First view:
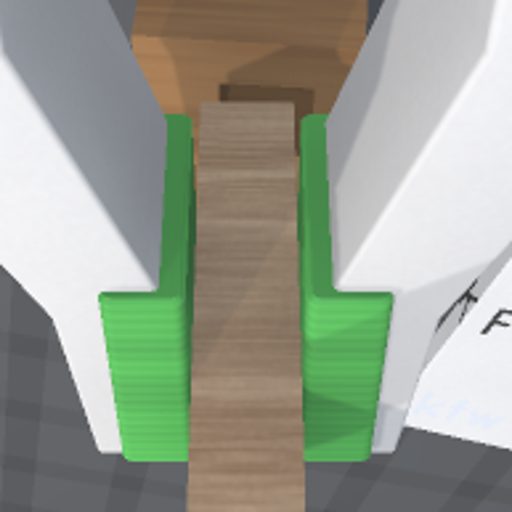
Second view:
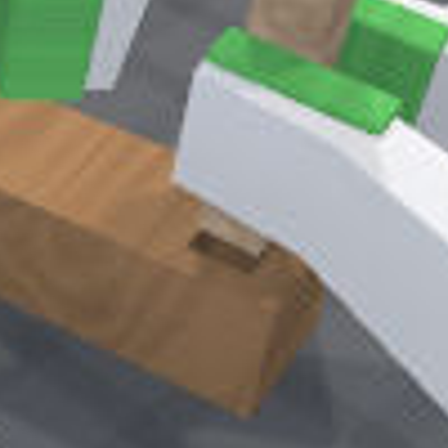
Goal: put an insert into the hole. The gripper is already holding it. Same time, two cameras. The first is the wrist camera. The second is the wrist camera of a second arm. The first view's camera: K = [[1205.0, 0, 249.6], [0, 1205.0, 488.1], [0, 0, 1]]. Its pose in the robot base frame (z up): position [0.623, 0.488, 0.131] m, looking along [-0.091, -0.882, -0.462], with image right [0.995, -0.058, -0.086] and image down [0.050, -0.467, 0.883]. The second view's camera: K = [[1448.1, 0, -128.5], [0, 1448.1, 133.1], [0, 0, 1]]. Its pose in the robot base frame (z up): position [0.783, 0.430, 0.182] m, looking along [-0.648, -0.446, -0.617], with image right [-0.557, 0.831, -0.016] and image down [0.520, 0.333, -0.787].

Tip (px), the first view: (247, 138)
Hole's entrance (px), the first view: (266, 121)
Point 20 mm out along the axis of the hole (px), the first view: (252, 252)
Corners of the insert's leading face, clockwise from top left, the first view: (200, 101), (293, 101), (291, 172), (203, 172)
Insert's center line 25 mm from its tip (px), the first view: (246, 296)
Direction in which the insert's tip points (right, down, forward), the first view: [0.00, -0.84, 0.54]
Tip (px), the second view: (243, 221)
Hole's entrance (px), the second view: (233, 242)
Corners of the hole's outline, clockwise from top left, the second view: (217, 210), (281, 236), (250, 275), (186, 247)
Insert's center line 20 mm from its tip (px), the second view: (267, 133)
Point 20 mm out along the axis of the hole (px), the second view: (252, 144)
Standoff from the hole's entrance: 3.0 mm
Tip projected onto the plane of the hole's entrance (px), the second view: (240, 235)
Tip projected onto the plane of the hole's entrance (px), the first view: (249, 119)

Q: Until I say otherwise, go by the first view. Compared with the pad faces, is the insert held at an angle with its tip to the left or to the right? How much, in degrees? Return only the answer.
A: 0°

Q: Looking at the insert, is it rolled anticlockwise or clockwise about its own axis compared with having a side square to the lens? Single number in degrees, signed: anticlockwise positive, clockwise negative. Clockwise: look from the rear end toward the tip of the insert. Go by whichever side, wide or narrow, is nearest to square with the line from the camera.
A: 0

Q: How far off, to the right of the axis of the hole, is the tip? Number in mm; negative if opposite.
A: -2.0

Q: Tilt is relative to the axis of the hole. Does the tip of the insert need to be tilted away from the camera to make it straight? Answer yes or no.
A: no

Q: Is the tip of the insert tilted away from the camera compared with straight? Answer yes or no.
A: yes

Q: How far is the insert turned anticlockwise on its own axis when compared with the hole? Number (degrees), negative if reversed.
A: 0

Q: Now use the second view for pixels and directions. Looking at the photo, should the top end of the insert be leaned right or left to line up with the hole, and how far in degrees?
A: Left, 3°

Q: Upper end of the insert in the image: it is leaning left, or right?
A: right
